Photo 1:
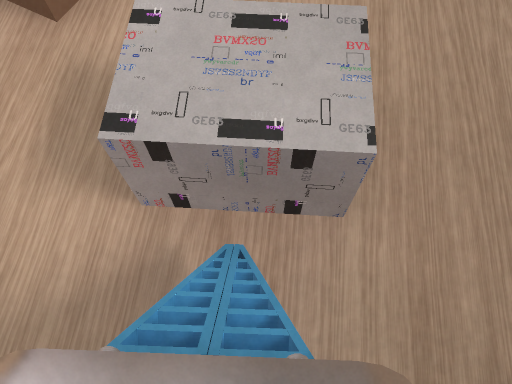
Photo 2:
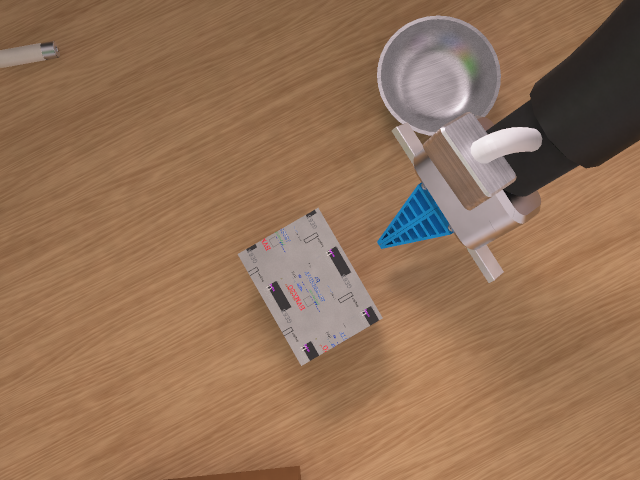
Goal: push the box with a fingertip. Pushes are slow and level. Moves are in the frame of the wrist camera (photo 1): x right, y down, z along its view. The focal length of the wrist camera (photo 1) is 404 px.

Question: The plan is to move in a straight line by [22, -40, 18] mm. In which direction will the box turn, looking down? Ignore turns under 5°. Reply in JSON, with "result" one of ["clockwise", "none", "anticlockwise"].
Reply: {"result": "anticlockwise"}
